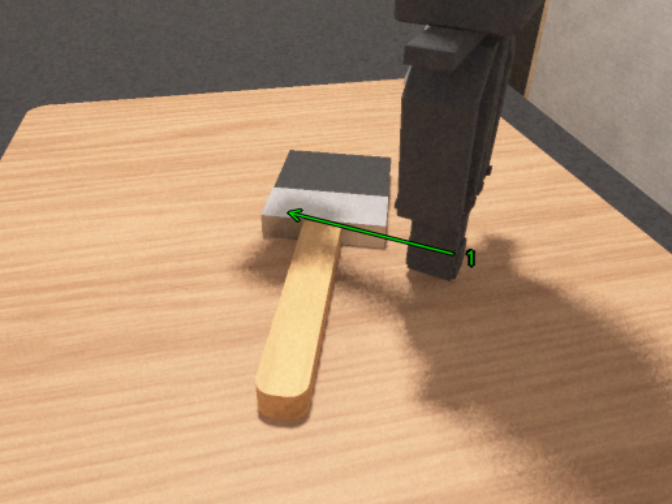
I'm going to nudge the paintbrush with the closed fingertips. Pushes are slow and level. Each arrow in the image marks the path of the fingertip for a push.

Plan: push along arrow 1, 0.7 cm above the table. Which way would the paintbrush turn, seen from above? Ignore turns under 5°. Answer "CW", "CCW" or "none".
CCW
